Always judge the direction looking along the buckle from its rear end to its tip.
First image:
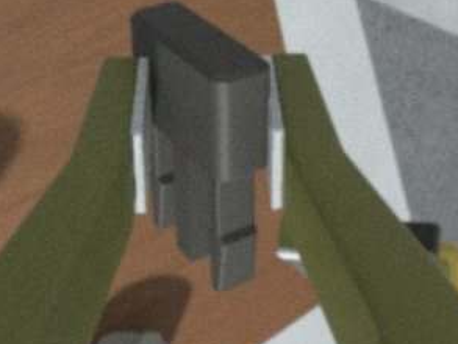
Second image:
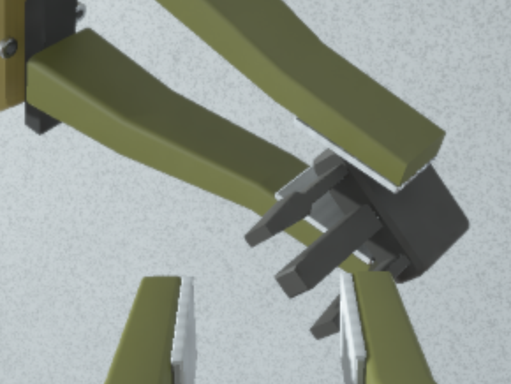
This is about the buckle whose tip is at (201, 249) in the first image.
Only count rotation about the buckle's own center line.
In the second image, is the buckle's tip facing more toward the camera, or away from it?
toward
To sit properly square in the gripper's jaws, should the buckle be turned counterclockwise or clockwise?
clockwise
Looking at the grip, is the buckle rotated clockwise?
no
